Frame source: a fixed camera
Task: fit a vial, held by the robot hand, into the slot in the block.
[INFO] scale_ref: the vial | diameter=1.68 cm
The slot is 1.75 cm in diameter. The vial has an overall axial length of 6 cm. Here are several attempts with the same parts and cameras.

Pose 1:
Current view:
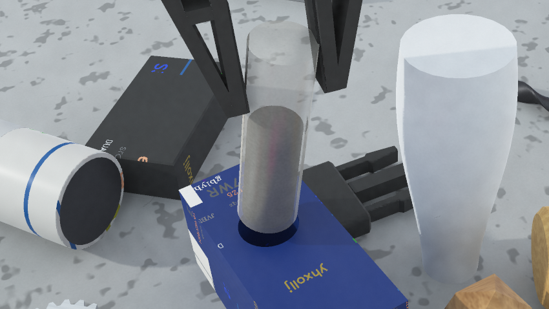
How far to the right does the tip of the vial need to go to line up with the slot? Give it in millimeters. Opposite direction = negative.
-0.2
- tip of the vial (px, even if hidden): (267, 212)
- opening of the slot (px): (268, 224)
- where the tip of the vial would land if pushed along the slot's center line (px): (269, 223)
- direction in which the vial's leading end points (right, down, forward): [-0.08, 0.73, 0.68]

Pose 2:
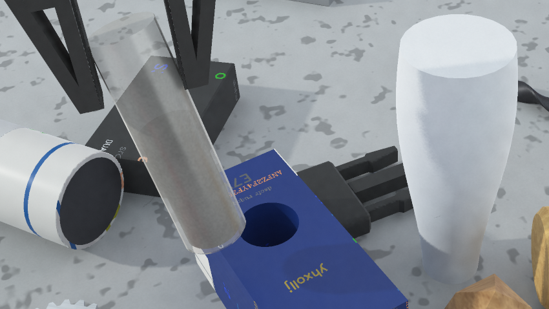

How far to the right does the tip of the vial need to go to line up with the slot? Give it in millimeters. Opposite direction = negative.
+14.2
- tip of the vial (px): (216, 234)
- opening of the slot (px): (268, 224)
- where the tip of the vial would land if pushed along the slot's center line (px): (224, 271)
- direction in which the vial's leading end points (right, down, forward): [0.32, 0.83, 0.45]

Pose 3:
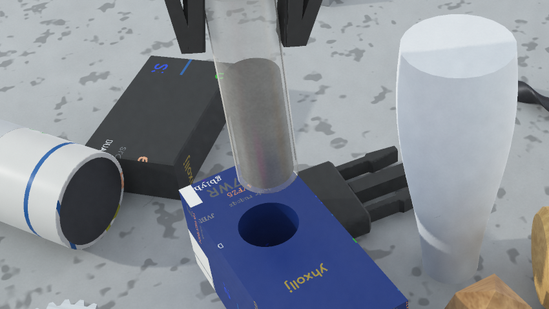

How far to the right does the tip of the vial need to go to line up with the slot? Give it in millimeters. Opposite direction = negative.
-2.1
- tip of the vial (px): (268, 174)
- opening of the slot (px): (268, 224)
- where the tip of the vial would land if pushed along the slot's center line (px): (275, 217)
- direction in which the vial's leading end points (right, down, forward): [0.10, 0.77, 0.64]

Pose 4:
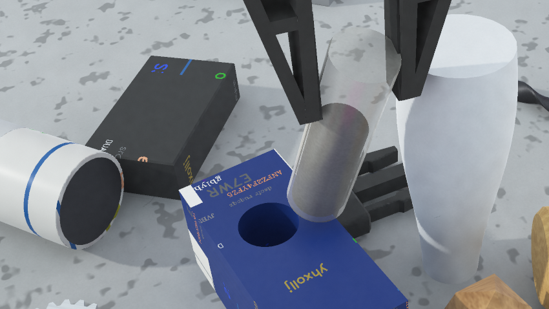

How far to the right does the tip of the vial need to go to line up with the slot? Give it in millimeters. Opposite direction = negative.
-14.2
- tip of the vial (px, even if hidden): (316, 198)
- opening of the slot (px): (268, 224)
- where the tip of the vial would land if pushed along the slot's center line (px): (317, 214)
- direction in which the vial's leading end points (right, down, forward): [-0.16, 0.61, 0.78]

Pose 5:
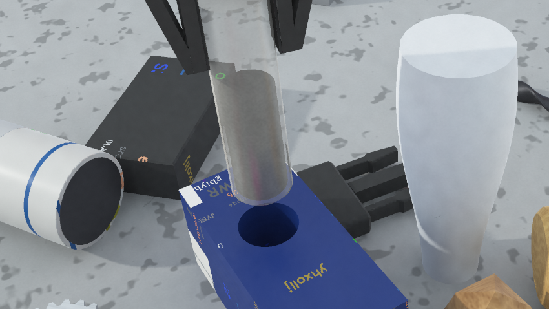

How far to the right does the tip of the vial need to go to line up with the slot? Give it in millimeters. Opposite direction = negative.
0.0
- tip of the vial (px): (262, 186)
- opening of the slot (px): (268, 224)
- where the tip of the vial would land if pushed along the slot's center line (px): (268, 224)
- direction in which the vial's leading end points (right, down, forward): [0.09, 0.78, 0.62]

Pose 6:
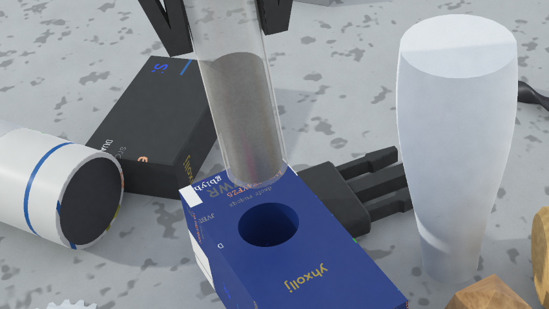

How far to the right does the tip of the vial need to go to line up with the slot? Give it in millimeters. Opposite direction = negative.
+0.5
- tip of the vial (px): (257, 169)
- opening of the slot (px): (268, 224)
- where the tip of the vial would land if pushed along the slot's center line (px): (265, 217)
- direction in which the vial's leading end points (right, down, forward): [0.14, 0.77, 0.63]

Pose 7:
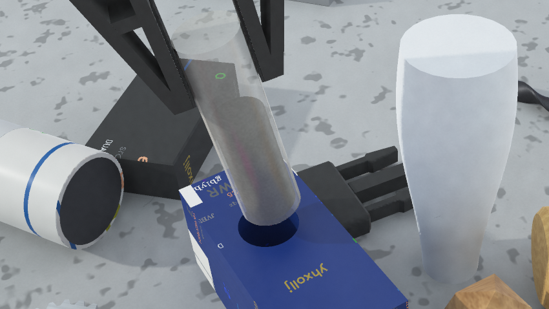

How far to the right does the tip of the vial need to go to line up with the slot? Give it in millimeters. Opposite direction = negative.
-1.8
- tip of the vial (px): (272, 204)
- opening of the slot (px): (268, 224)
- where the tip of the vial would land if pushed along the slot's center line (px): (274, 222)
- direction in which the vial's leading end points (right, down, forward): [0.24, 0.73, 0.64]
